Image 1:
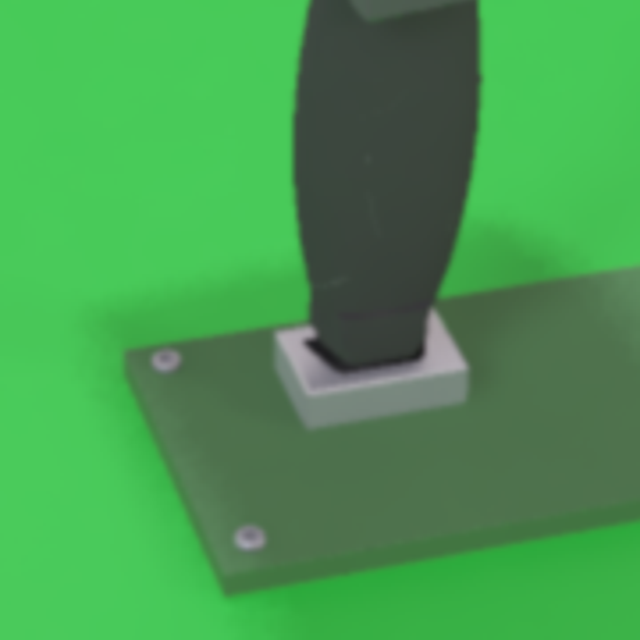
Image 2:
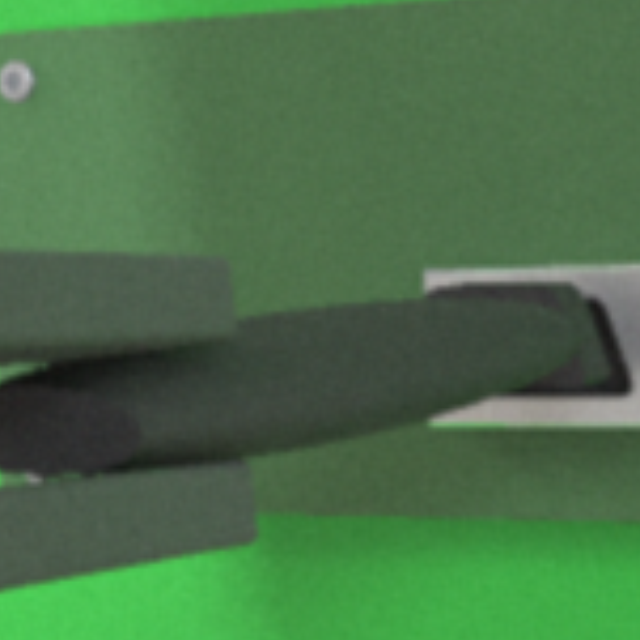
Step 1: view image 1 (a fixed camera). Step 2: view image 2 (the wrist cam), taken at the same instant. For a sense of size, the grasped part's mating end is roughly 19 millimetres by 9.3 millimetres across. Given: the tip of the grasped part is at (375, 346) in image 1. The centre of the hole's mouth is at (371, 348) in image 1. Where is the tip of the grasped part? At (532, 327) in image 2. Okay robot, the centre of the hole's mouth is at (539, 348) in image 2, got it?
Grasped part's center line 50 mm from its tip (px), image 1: (389, 58)
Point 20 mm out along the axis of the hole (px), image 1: (377, 240)
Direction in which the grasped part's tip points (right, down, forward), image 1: [-0.01, 0.90, 0.44]
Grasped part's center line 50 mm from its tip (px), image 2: (246, 387)
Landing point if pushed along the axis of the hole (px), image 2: (541, 326)
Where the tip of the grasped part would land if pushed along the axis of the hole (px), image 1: (374, 356)
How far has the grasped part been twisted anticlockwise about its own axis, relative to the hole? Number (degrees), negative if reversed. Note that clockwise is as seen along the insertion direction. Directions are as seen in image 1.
-1
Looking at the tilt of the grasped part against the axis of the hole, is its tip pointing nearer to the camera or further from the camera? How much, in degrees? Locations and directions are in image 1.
Nearer, 3°
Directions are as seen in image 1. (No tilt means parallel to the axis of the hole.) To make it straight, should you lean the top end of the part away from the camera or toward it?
toward
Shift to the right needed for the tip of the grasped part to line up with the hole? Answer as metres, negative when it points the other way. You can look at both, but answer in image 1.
-0.0005
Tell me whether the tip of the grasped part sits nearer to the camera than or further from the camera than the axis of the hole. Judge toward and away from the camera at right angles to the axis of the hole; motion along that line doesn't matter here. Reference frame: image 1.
Nearer
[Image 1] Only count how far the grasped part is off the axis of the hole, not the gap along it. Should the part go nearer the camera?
No
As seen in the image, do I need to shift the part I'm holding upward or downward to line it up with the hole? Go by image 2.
downward
